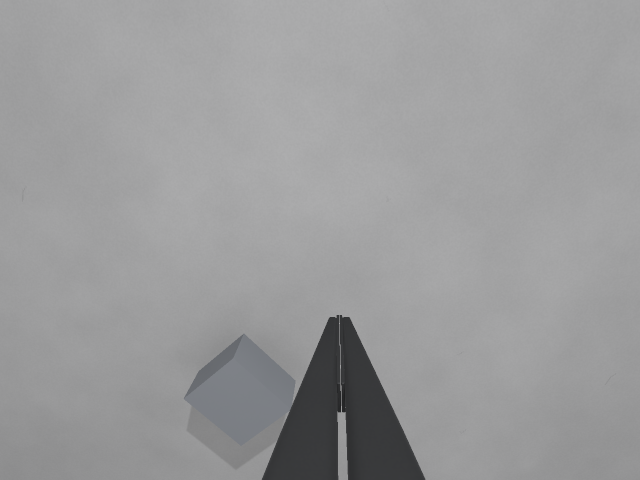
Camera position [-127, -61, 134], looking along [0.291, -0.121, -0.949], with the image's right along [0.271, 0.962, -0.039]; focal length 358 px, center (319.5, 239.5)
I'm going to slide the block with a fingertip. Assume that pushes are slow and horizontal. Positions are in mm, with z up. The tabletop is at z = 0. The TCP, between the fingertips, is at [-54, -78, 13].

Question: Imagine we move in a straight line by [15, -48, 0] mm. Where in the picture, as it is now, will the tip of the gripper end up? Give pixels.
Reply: [235, 382]

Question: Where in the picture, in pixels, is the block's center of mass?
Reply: [242, 389]

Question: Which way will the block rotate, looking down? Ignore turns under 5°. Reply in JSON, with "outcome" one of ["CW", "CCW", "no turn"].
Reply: {"outcome": "CCW"}
